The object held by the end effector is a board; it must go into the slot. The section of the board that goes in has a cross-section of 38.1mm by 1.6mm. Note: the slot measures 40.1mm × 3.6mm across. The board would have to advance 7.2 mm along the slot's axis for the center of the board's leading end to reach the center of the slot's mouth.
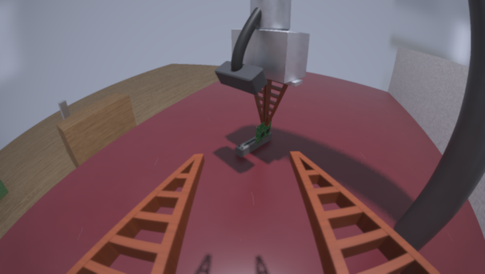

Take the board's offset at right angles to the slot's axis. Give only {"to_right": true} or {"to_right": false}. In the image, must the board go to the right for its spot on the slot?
{"to_right": false}
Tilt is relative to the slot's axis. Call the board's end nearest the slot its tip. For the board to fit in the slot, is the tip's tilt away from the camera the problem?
Yes
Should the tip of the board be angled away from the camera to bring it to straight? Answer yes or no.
no
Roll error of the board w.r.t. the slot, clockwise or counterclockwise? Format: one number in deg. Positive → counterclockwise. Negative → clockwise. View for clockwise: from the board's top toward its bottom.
0
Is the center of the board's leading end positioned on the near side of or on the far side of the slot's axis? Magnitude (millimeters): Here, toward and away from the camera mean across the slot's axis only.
Can't tell exactly from this view: probably between 7 mm to the near side and 7 mm to the far side. A closer look or another angle would help.
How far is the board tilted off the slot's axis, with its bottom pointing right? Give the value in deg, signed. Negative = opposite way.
-1
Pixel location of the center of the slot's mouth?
x=251, y=141
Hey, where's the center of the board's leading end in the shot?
x=262, y=139
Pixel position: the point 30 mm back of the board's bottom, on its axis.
x=264, y=126
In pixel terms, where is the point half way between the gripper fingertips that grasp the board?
x=264, y=124
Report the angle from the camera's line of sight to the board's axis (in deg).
45 degrees
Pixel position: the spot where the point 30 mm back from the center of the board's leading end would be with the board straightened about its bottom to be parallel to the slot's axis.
x=263, y=124
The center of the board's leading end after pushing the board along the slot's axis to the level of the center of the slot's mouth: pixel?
x=262, y=142
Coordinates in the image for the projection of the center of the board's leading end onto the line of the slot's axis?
x=251, y=137
